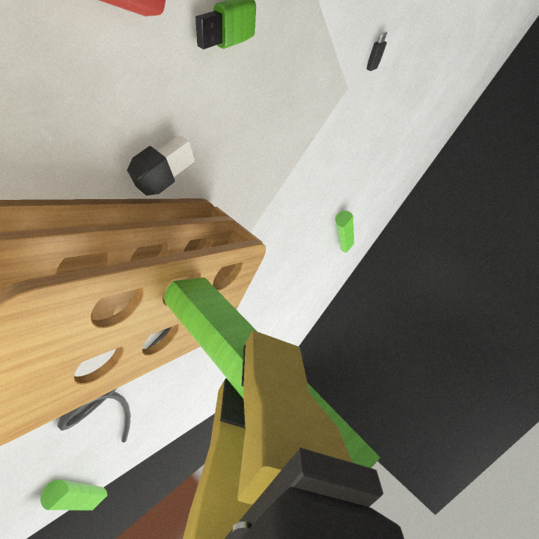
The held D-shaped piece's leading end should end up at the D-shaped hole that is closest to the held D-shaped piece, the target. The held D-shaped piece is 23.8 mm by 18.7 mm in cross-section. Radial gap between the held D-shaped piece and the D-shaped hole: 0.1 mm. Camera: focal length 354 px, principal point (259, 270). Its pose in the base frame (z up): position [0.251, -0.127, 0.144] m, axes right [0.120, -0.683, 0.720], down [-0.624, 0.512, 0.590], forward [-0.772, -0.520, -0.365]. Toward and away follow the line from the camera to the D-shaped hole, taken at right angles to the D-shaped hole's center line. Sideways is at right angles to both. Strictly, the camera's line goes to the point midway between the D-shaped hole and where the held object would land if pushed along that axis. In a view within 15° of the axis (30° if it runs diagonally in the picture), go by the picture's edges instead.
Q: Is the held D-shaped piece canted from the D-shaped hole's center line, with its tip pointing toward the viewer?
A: No

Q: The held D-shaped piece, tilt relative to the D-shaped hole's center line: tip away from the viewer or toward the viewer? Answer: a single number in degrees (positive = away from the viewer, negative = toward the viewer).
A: +9

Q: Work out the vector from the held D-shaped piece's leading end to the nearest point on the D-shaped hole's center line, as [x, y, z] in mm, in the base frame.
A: [-0.1, 0.0, 0.0]

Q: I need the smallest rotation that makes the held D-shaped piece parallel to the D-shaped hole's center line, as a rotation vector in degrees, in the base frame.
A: [7, -7, 0]

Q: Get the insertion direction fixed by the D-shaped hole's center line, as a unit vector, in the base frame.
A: [0.00, 0.00, -1.00]

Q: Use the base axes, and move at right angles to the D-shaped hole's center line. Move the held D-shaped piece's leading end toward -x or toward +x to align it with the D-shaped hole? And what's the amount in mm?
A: 0 mm

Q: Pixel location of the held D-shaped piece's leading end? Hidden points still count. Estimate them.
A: (185, 289)

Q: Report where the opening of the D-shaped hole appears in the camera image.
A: (182, 287)

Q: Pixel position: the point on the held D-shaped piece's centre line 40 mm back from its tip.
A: (233, 343)

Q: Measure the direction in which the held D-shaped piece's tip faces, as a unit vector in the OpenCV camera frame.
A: [-0.64, -0.57, 0.51]

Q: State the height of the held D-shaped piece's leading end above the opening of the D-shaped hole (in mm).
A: 2 mm

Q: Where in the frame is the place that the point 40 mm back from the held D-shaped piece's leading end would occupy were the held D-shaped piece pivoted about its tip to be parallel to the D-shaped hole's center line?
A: (240, 342)

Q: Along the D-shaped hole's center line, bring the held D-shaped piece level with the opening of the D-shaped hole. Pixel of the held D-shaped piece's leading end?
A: (182, 287)
